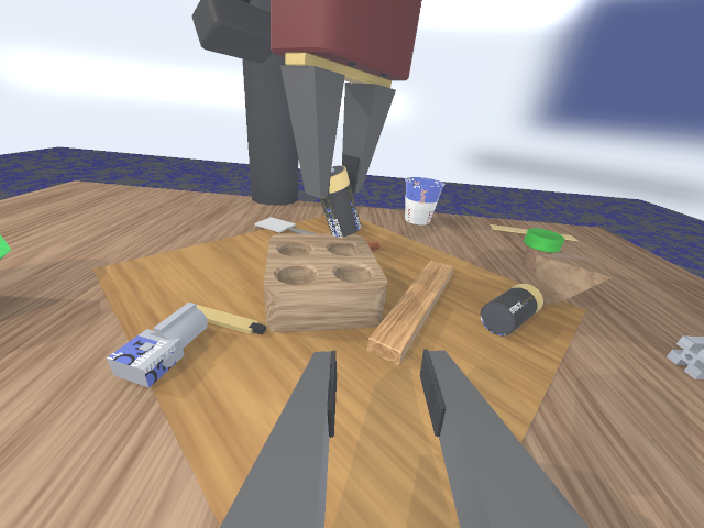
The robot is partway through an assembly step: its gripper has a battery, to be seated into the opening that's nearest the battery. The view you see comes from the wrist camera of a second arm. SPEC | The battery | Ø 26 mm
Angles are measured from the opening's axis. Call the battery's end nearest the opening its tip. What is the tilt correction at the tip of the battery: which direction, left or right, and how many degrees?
Left, 19°

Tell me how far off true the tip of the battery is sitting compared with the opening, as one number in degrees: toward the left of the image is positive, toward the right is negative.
-19°

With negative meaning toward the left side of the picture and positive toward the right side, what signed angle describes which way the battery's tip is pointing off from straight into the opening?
+19°

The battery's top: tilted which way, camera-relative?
Toward the camera.

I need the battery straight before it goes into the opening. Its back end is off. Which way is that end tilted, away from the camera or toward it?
Toward the camera.

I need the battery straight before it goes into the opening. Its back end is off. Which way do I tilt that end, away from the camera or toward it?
Away from the camera.
